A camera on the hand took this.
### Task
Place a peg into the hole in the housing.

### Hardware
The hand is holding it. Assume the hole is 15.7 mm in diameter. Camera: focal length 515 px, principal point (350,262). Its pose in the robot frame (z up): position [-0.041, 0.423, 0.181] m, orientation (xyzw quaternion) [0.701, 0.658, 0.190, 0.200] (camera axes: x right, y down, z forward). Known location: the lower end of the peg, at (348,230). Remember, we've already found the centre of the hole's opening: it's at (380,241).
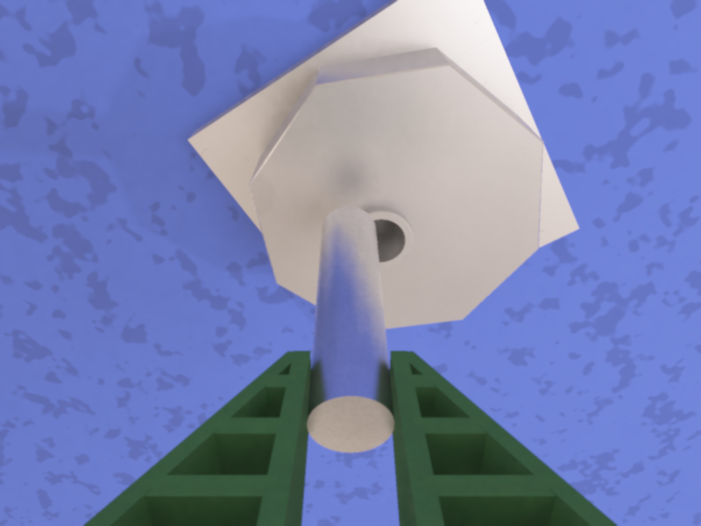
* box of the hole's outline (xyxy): [356, 219, 405, 262]
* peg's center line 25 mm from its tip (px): (349,283)
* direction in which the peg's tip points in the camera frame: [-0.01, -0.57, 0.82]
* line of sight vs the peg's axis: 31°
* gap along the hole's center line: 14 mm
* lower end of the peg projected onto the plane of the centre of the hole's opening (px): (348,208)
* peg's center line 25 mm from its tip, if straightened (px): (348,280)
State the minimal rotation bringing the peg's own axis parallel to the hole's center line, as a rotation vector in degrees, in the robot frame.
[0, -2, 0]
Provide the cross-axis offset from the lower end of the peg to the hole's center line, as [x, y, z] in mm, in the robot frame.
[12.2, 9.4, 0.0]
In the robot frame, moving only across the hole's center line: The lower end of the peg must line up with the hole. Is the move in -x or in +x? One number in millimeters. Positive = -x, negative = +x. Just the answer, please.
-12
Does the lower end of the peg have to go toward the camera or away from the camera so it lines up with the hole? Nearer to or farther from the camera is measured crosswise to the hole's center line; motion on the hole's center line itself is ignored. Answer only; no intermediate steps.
away
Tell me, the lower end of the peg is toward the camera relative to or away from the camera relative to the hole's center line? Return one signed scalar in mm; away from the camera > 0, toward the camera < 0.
-12
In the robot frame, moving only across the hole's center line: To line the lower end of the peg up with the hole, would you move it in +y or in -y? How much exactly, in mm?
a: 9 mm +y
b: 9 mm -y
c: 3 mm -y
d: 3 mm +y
a
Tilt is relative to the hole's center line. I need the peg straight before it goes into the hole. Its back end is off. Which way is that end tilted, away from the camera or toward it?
Away from the camera.
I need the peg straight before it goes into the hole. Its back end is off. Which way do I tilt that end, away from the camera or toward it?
Toward the camera.
